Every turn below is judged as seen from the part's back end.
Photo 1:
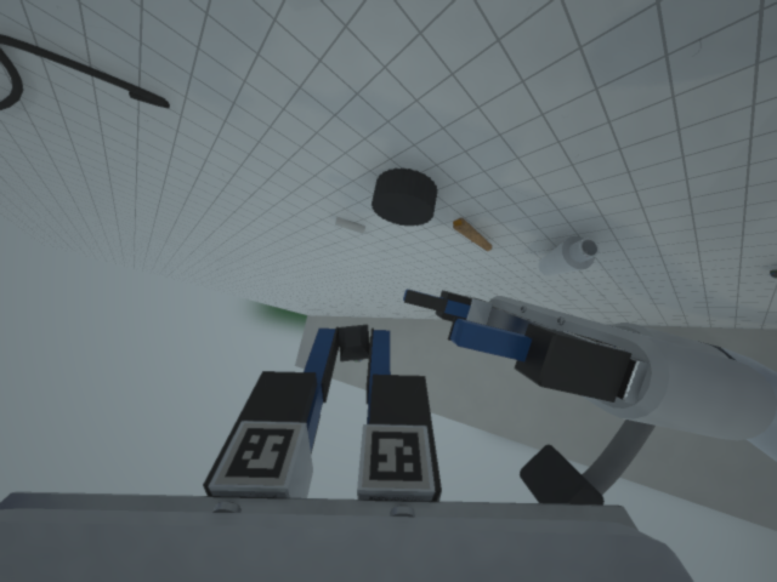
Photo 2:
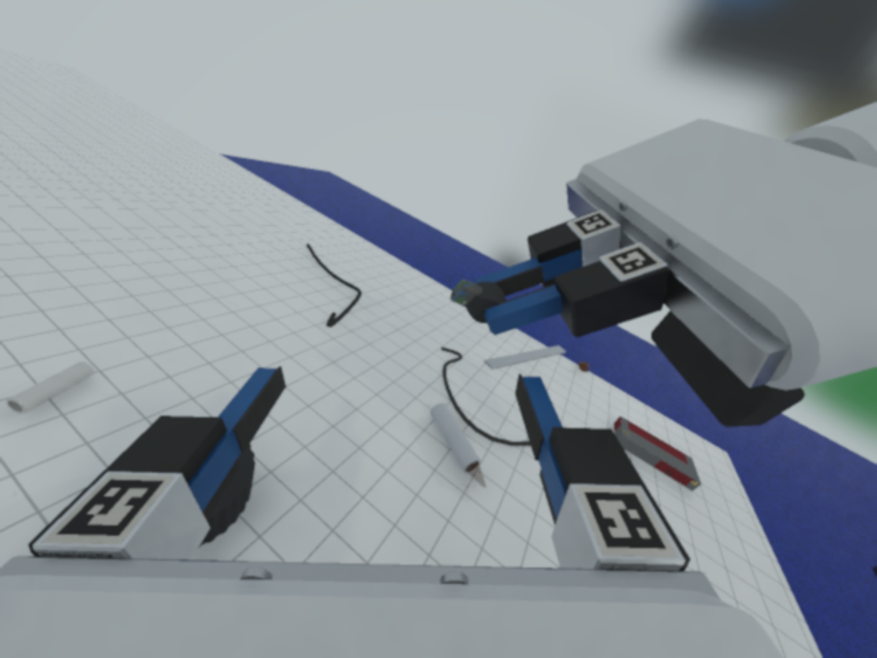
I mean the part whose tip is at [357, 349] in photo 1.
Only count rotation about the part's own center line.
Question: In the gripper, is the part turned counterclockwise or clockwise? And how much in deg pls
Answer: 8.3° counterclockwise
